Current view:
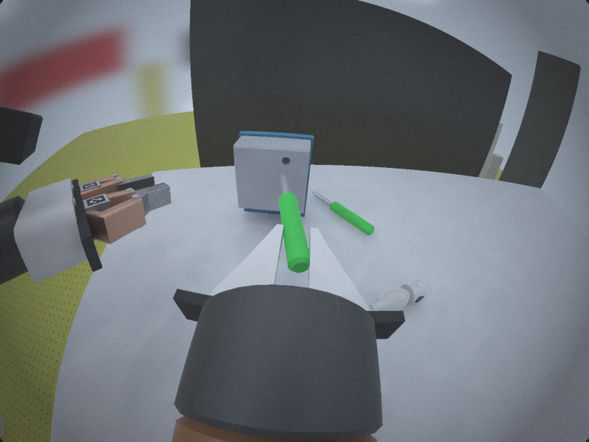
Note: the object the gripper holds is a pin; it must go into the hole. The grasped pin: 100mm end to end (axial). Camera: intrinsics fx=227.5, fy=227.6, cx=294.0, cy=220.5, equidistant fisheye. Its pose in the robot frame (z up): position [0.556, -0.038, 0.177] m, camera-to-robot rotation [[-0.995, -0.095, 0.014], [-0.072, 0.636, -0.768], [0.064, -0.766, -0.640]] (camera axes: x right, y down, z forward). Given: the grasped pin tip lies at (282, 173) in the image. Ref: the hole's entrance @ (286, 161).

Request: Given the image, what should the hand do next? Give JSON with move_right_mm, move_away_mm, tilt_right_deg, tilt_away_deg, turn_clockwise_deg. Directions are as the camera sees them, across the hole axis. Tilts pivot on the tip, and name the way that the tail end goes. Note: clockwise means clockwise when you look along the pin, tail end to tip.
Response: {"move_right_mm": 0.4, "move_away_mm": -6.6, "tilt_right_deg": -12, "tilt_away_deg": 2, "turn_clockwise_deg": 0}
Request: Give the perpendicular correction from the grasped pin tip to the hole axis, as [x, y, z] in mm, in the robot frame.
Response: [-1.5, 0.0, 6.4]
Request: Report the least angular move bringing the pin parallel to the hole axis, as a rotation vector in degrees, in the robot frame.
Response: [0, 0, -12]
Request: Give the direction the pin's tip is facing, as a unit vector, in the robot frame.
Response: [0.20, -0.98, 0.01]
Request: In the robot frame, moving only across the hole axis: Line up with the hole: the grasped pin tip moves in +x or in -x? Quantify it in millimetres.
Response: -x, 2 mm
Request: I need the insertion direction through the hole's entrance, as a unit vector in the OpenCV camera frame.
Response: [0.07, -0.64, 0.77]
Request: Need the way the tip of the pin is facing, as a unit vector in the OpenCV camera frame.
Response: [-0.13, -0.65, 0.75]
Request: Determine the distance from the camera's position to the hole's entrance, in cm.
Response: 20.3 cm
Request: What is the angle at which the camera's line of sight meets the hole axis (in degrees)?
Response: 25°
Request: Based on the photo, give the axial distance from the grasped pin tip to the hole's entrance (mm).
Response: 12 mm
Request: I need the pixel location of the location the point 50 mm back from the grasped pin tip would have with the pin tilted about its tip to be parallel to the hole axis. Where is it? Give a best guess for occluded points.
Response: (274, 207)
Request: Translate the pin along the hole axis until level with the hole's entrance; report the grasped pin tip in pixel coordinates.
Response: (284, 167)
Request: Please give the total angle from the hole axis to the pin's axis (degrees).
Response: 12°
